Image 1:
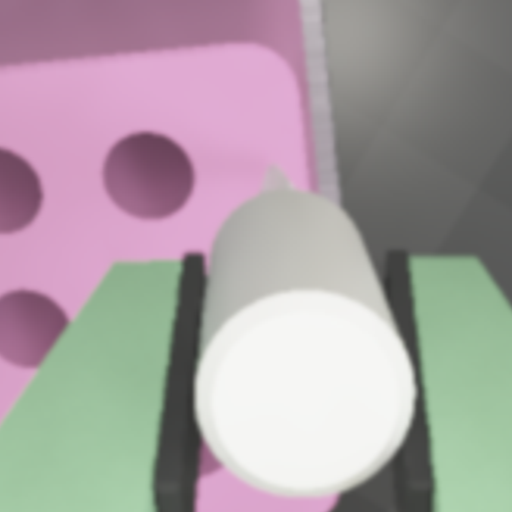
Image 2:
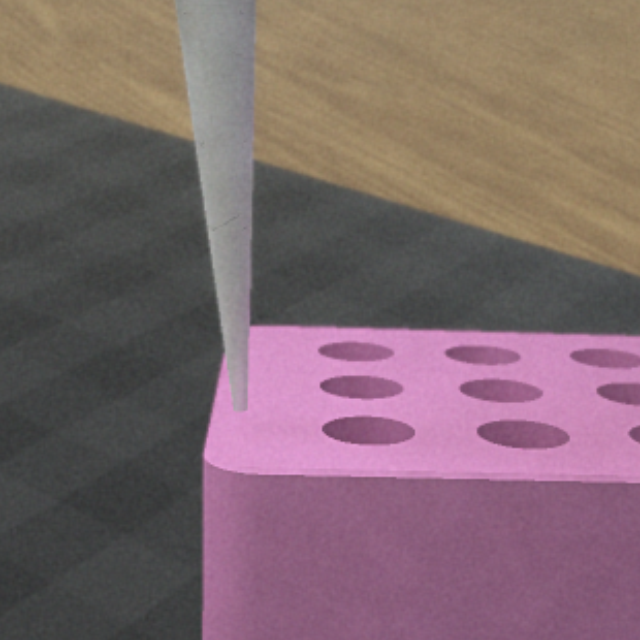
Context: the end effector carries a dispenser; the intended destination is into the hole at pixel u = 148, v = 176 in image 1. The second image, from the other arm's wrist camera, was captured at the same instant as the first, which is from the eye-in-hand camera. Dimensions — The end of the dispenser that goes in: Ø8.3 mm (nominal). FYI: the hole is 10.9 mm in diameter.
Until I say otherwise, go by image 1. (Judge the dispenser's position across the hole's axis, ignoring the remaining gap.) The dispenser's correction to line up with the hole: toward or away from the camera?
Away

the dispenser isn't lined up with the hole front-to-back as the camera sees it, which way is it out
forward, toward the camera

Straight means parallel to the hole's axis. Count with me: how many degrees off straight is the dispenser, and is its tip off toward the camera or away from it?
10 degrees, away from the camera.

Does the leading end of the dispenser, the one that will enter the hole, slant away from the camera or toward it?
away

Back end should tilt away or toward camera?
away

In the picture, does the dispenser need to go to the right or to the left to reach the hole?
It needs to go to the left.
